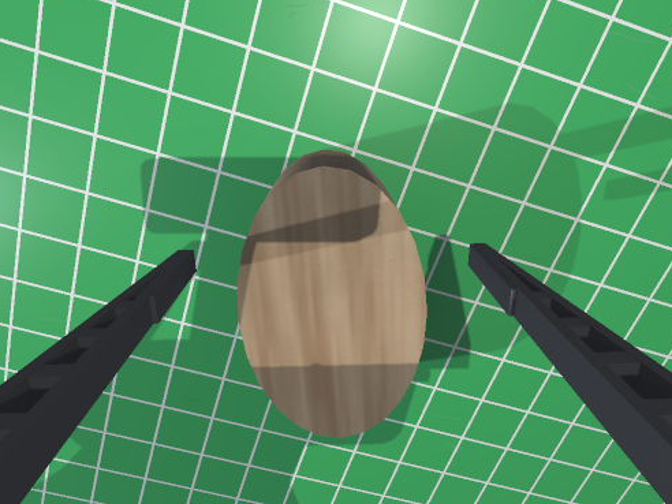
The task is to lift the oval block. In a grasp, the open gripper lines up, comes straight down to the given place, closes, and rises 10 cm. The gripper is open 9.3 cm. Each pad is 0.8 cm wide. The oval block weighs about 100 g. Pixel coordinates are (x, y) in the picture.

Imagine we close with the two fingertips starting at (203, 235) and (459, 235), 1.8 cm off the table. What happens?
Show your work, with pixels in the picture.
Way in: clear.
The fingers overlap it by 1.2 cm from their tips.
Width at the pads: 5.9 cm
Once gripped, the pads press on it about 15° from head-on.
Weight: about 100 g
Center of mass: (332, 292), 2.5 cm horizontally from the middle of where it's gripped
The pads can hold that.
Answer: It's held firmly, and lifts cleanly.
